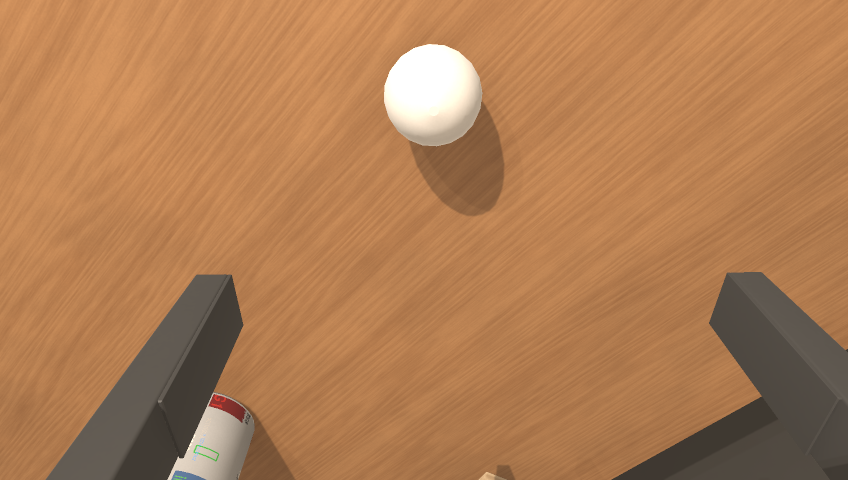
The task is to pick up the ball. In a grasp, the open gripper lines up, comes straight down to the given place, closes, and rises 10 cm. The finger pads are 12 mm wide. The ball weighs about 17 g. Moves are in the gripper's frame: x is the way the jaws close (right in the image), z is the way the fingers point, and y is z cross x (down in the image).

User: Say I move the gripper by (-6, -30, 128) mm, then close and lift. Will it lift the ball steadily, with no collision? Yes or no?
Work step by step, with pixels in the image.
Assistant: Open fingertips: (313, 21) and (553, 20)
Their height above the table: 18 mm
Way in: clear.
Between the pads: nothing. They close 2 mm to the side of it.
Answer: No

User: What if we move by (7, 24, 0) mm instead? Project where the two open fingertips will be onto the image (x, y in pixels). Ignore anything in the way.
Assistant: (296, 394) and (719, 392)

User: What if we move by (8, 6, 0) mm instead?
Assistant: (288, 324) and (753, 322)

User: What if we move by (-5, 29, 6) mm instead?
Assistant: (246, 387) and (642, 385)

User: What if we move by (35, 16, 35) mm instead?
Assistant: (426, 267) and (768, 266)
